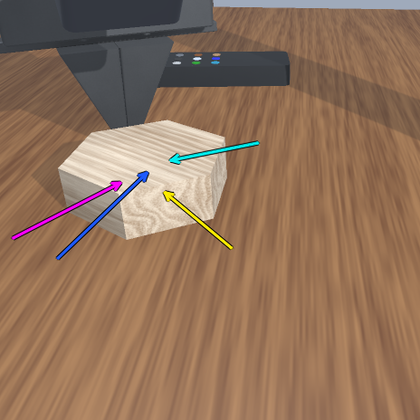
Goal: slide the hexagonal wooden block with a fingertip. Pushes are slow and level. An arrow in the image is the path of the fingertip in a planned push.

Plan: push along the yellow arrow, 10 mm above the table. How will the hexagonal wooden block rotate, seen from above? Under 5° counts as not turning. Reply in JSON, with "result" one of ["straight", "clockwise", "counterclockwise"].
{"result": "straight"}
